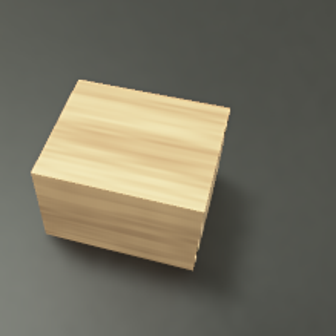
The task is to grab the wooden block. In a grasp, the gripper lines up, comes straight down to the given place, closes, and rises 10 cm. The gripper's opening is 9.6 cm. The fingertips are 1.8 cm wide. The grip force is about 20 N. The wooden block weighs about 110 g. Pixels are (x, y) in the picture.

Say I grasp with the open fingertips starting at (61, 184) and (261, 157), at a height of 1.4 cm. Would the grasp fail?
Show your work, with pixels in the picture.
Way in: a finger hits the wooden block at (44, 155).
Answer: Yes
